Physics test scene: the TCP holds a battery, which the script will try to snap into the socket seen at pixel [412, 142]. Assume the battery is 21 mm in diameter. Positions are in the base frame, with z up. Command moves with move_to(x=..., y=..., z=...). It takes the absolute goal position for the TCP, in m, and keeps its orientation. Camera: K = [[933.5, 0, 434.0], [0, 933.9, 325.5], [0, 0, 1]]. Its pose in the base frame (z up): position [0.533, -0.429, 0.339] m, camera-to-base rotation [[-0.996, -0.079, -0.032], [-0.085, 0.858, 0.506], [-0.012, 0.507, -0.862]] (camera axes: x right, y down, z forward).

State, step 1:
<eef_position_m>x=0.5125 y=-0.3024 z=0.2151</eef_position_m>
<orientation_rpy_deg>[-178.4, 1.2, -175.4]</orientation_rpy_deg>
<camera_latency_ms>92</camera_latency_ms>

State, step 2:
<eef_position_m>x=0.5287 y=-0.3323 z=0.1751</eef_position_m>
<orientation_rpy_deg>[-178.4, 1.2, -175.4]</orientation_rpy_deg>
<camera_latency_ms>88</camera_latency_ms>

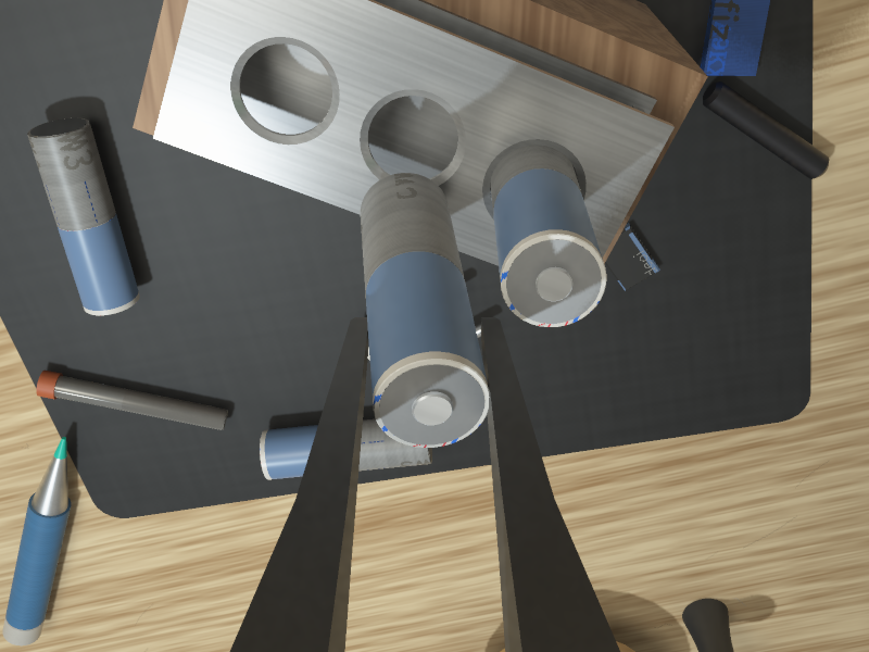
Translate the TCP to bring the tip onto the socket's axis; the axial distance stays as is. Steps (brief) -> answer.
Now at x=0.5287 y=-0.3323 z=0.1751
Move by x=-0.0007 y=-0.0145 z=0.0000
x: 0.5287 - 0.0007 = 0.5280
y: -0.3323 - 0.0145 = -0.3468
z: 0.1751 + 0.0000 = 0.1751
Answer: move_to(x=0.5280, y=-0.3468, z=0.1751)

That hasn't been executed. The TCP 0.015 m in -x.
move_to(x=0.5137, y=-0.3323, z=0.1751)

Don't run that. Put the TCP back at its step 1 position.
move_to(x=0.5125, y=-0.3024, z=0.2151)
